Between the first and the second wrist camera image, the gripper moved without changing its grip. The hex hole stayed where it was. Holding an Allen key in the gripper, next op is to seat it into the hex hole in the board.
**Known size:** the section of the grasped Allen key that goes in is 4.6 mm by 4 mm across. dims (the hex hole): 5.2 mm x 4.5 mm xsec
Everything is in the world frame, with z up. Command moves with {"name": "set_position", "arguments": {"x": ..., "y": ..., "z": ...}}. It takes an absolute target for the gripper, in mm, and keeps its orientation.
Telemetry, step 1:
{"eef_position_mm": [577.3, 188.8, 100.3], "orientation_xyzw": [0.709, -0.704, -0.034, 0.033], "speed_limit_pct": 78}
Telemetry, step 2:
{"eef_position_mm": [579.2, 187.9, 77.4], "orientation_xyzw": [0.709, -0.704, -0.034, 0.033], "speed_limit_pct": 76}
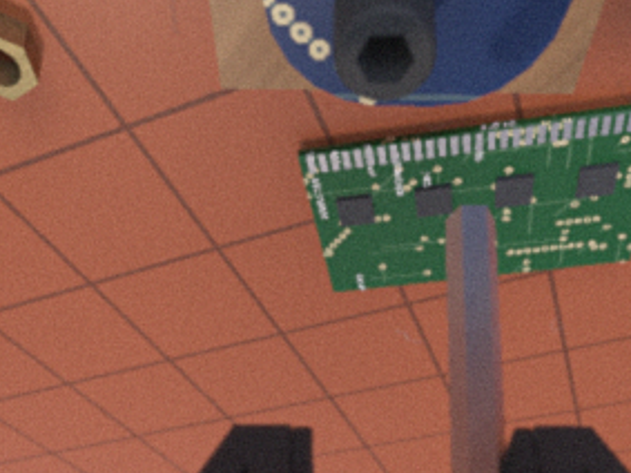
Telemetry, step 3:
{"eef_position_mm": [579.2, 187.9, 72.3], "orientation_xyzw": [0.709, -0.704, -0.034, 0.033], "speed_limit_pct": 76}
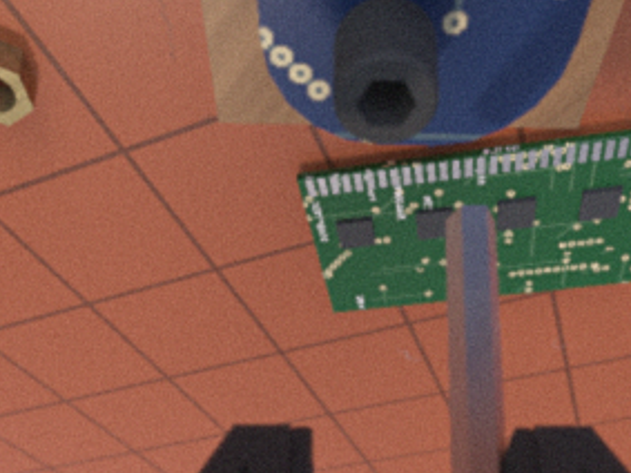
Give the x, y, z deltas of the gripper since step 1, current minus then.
[1.9, -0.9, -28.0]

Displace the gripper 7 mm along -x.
{"name": "set_position", "arguments": {"x": 572.2, "y": 187.9, "z": 72.3}}
